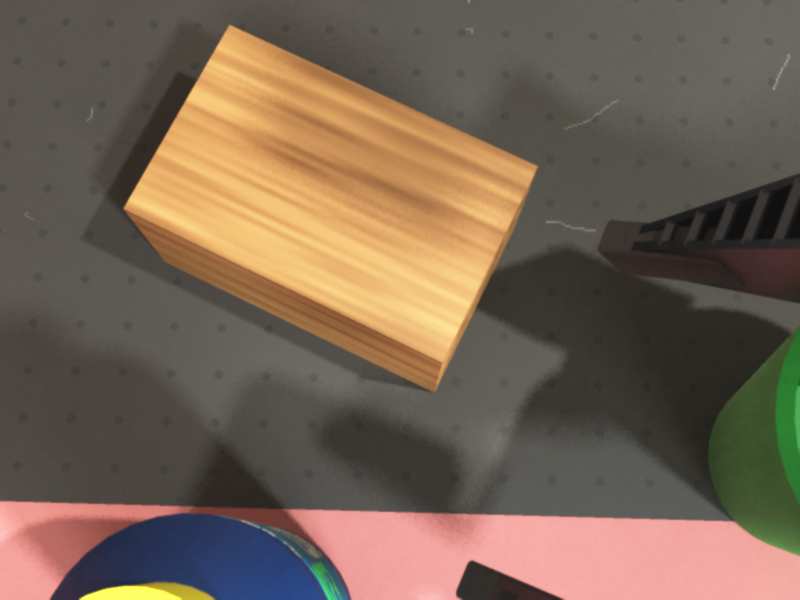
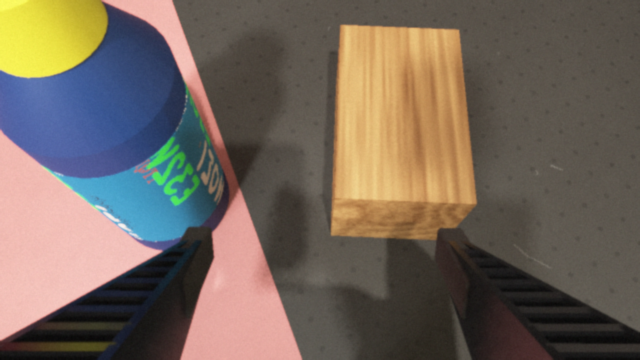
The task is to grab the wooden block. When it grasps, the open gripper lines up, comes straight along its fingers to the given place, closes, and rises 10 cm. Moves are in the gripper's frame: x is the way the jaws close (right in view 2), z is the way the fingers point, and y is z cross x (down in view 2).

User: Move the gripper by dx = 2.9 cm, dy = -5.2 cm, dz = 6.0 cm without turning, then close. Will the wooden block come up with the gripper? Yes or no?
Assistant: No

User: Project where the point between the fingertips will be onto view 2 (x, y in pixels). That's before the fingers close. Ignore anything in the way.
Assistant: (401, 38)

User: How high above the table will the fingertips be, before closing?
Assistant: 6.0 cm

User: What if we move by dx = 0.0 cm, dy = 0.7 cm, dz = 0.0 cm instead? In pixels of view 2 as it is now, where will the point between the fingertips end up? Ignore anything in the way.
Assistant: (324, 265)

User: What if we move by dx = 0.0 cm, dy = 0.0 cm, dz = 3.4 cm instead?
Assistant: (323, 196)
